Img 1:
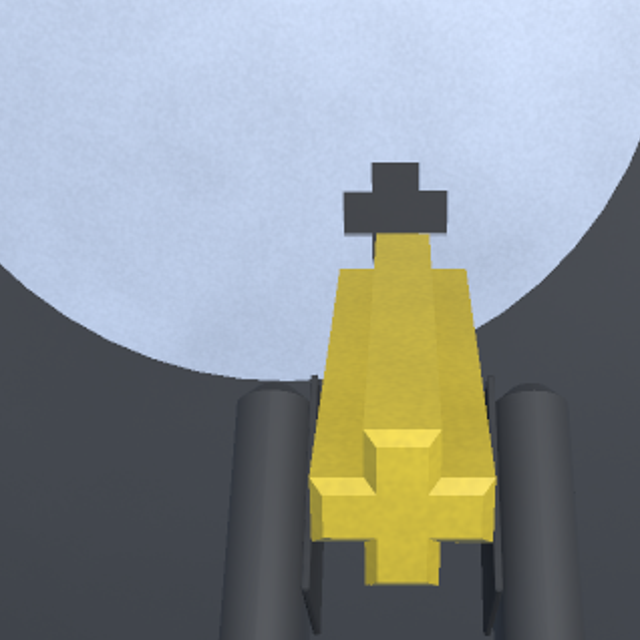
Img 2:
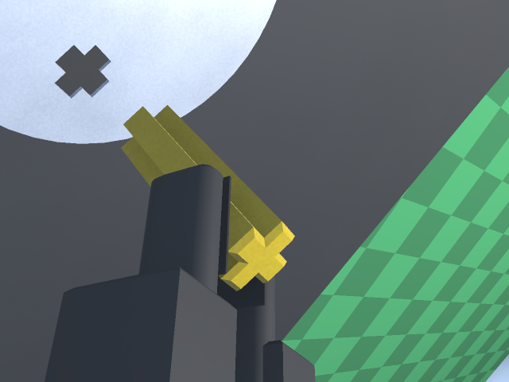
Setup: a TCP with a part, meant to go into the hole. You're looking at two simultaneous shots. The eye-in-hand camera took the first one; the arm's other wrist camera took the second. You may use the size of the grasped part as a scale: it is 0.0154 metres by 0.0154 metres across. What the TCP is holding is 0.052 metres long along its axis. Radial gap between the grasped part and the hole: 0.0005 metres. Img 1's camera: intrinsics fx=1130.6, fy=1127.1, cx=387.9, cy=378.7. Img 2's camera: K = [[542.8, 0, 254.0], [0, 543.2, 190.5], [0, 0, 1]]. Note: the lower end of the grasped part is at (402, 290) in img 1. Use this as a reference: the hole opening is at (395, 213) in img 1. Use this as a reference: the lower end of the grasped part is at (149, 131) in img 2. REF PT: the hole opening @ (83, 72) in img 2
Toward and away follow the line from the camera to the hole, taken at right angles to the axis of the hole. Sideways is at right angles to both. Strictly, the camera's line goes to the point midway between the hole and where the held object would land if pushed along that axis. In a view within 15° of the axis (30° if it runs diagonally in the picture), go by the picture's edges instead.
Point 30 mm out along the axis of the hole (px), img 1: (401, 278)
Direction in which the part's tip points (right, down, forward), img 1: [0.01, -0.44, 0.90]
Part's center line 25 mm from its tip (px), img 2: (196, 185)
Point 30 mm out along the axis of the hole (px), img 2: (124, 118)
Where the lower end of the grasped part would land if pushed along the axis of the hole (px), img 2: (89, 65)
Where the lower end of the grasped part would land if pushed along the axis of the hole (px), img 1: (394, 197)

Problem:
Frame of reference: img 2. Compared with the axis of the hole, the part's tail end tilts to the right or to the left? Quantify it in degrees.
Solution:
1° left

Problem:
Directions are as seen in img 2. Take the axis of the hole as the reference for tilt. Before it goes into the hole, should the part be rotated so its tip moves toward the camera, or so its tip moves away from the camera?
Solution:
It should be rotated so its tip moves toward the camera.

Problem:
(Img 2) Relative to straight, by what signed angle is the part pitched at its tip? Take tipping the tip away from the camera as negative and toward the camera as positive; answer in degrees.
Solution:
-2°

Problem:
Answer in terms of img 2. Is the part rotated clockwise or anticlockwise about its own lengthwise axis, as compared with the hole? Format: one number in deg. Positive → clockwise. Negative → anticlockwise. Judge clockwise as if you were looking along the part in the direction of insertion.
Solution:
0

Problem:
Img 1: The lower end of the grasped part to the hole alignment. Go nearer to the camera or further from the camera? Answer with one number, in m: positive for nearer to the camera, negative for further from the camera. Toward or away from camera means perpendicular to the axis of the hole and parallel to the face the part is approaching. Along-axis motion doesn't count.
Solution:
-0.003

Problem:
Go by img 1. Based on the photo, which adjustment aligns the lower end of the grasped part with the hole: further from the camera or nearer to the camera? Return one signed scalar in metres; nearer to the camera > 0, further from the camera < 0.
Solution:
-0.003
